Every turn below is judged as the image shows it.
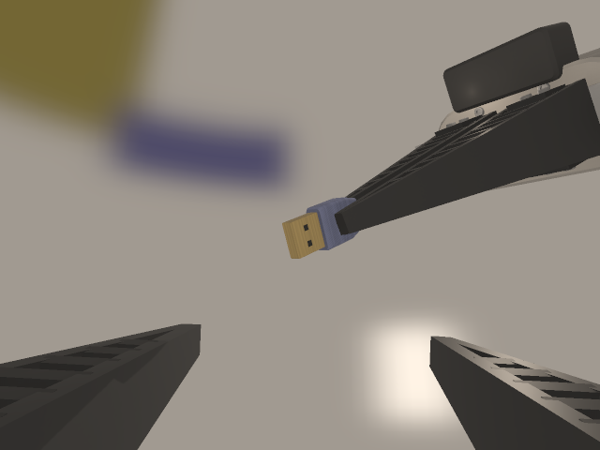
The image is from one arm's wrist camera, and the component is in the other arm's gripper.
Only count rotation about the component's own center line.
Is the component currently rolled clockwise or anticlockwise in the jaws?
clockwise

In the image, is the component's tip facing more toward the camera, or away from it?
toward

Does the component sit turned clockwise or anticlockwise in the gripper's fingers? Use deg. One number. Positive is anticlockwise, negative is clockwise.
-8
